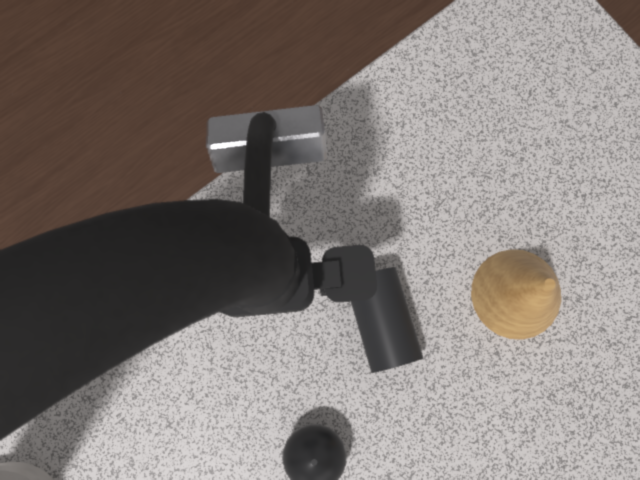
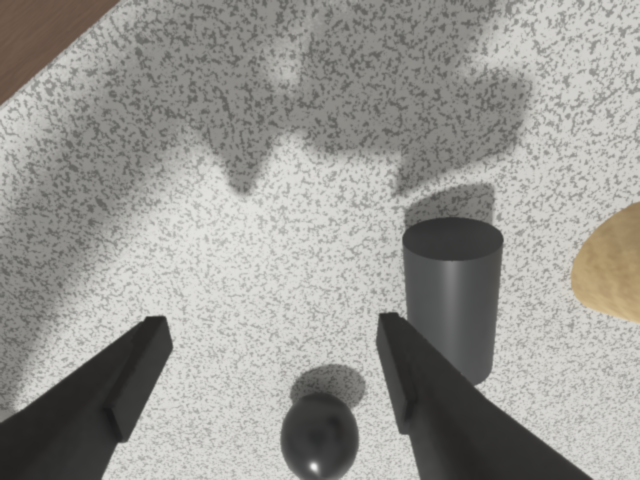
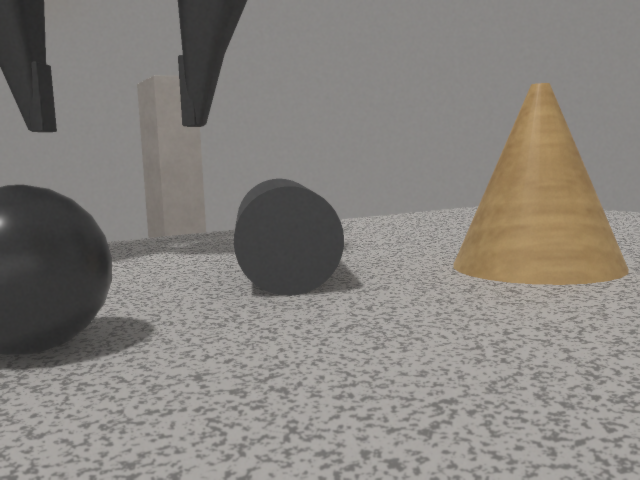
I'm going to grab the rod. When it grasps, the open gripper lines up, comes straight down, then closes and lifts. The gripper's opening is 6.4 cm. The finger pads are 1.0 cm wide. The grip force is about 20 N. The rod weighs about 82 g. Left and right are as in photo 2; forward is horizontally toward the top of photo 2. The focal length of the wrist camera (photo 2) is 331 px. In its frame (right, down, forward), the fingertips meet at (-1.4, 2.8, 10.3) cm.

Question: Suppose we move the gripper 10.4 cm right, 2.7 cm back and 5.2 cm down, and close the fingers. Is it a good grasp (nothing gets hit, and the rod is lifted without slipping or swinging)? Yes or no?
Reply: No

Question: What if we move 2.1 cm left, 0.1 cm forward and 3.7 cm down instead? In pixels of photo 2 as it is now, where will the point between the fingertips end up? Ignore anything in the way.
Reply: (231, 266)

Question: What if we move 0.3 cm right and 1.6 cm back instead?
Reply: (285, 366)
